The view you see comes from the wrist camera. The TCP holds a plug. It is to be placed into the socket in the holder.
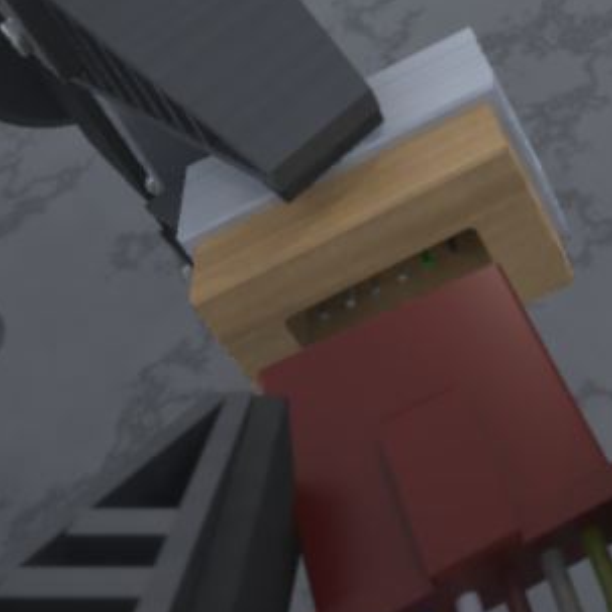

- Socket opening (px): (390, 293)
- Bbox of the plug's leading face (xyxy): [254, 258, 507, 407]
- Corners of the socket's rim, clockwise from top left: (281, 320), (473, 225), (497, 267), (310, 360)
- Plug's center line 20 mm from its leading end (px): (481, 572)
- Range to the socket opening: 10.6 cm
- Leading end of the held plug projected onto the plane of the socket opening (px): (368, 208)

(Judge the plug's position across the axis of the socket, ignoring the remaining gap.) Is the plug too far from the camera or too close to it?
Too close to the camera, by 10.8 mm.

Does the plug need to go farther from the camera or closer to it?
Farther from the camera, by 10.8 mm.

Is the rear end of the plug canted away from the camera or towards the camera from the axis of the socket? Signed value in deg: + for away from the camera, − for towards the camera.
+10.1

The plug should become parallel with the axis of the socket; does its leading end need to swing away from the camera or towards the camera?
Away

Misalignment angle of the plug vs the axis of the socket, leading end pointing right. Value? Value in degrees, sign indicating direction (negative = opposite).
-10.8

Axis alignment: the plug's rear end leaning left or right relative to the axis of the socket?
Right

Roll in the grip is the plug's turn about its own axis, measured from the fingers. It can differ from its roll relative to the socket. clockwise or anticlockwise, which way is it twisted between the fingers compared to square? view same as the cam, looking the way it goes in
anticlockwise

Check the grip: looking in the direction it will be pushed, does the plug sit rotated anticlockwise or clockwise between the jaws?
It sits rotated anticlockwise between the jaws.

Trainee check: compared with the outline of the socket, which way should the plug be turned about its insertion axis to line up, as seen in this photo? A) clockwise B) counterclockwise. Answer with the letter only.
B

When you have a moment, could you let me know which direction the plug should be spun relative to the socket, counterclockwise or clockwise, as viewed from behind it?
Counterclockwise
